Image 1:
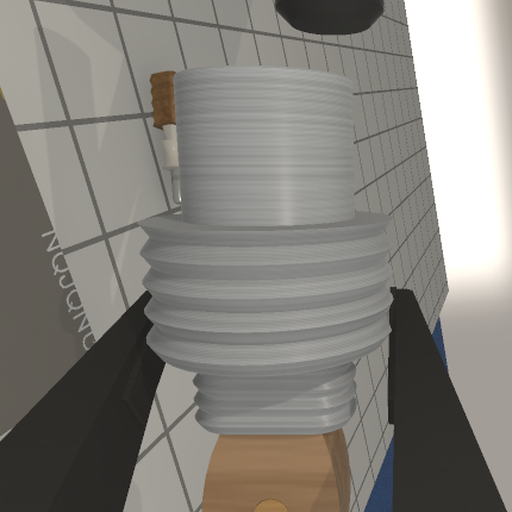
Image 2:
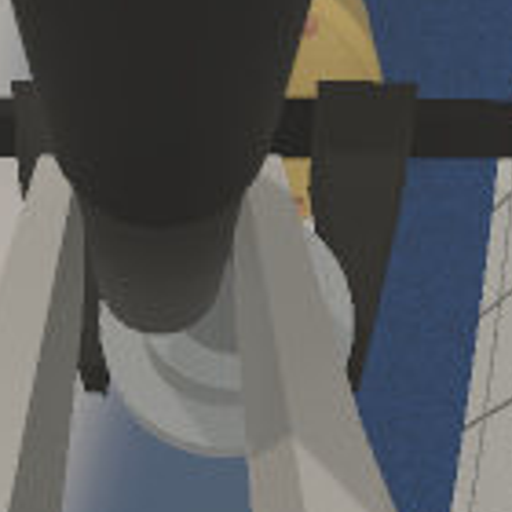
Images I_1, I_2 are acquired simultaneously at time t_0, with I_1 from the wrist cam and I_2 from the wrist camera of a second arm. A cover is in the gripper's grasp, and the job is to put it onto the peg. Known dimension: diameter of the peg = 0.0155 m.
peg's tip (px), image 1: [330, 25]
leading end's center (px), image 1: [266, 79]
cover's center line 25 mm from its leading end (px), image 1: [272, 247]
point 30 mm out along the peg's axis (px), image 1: [335, 232]
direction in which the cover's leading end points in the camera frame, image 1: [0.00, -0.99, -0.16]
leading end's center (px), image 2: [233, 292]
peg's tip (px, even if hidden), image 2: [159, 276]
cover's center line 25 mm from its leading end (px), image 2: [225, 326]
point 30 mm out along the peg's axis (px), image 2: [158, 313]
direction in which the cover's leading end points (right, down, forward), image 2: [-0.03, -0.29, -0.96]
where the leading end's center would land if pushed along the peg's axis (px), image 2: [237, 282]
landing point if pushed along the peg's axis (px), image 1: [264, 27]
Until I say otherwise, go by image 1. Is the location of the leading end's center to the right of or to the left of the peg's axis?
left
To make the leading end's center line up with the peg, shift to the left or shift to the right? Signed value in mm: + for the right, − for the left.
9.5
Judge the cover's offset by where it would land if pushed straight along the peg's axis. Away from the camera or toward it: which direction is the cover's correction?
Toward the camera.
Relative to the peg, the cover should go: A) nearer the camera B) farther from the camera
A
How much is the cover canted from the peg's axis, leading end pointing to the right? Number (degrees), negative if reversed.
0
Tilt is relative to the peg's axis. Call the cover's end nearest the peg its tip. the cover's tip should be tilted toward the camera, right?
no
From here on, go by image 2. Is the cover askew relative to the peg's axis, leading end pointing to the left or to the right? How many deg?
1 degree left
